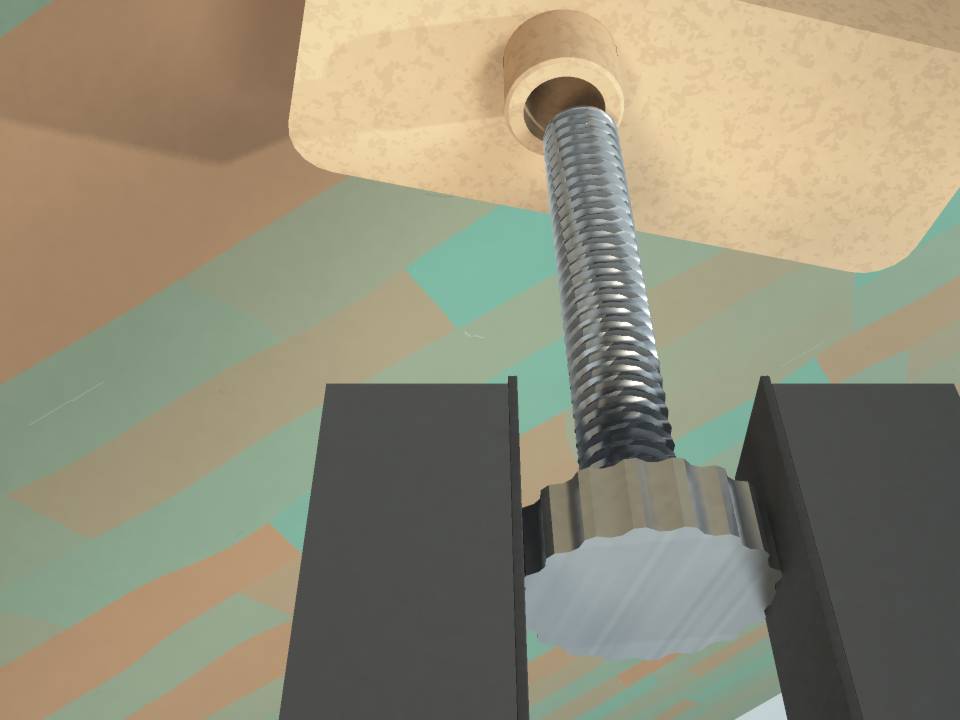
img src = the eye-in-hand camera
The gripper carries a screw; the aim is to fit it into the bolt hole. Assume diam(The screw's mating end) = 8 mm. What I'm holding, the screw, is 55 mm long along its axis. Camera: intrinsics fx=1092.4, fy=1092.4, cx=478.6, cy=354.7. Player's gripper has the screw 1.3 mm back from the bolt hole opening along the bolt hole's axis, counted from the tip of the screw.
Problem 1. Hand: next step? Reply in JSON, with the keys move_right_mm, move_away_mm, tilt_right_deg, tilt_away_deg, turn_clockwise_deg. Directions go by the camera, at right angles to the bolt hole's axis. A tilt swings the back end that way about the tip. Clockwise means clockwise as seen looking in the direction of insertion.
{"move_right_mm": -1.4, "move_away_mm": -2.1, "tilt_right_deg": -2, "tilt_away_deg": -1, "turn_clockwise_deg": 0}
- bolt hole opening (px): (564, 111)
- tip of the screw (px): (579, 134)
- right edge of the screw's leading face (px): (616, 129)
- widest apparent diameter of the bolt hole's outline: 82 px
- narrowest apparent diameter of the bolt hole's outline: 68 px
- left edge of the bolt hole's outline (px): (523, 116)
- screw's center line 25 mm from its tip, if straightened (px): (596, 302)
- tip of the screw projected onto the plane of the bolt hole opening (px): (578, 127)
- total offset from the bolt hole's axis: 3 mm
